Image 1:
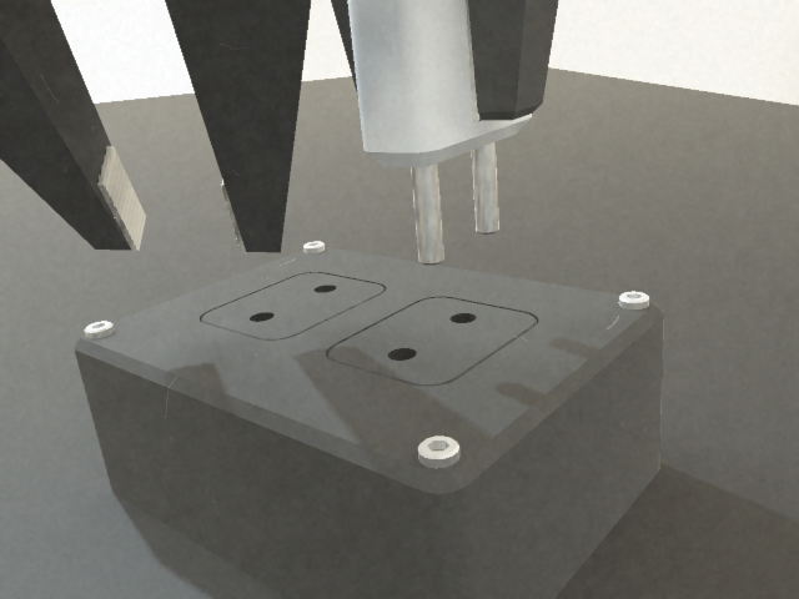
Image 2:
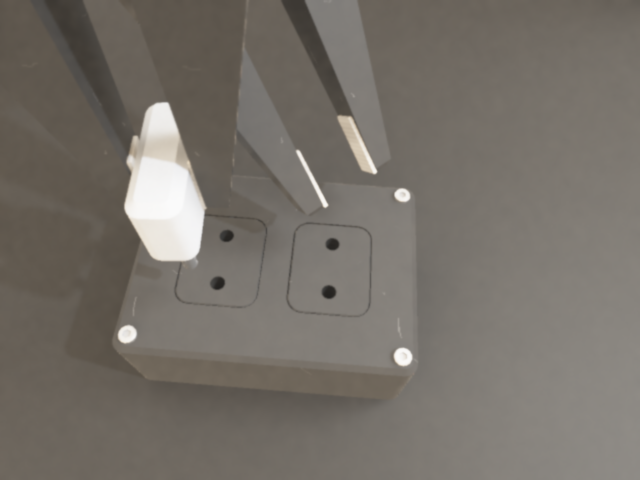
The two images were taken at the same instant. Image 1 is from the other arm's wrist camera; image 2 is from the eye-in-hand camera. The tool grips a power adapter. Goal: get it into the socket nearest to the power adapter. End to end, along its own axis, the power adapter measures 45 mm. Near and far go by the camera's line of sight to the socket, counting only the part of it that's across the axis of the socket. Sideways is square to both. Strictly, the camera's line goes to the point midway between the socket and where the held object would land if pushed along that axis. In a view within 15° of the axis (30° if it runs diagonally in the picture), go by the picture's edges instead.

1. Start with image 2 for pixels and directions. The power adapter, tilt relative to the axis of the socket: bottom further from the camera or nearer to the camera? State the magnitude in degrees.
0°

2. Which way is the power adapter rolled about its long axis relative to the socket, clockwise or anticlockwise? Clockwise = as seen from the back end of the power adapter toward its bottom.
anticlockwise

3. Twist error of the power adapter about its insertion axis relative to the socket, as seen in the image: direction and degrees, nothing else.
counterclockwise 4°
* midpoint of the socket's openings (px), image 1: (434, 335)
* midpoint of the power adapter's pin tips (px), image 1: (461, 246)
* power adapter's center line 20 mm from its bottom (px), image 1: (453, 132)
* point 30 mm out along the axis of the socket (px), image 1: (421, 178)
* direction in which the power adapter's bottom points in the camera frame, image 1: [0.09, 0.93, 0.35]
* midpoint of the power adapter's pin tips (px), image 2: (194, 238)
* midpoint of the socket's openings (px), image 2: (222, 258)
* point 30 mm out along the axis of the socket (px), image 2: (208, 214)
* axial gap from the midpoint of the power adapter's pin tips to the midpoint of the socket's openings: 17.7 mm
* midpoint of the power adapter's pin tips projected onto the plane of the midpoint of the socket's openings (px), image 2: (203, 262)
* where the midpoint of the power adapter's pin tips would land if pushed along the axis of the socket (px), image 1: (467, 337)
